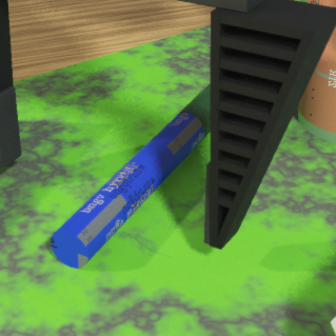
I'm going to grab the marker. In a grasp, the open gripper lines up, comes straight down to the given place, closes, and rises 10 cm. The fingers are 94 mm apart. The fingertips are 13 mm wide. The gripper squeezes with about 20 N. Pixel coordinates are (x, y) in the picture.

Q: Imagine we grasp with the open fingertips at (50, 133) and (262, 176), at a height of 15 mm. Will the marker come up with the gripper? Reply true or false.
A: false
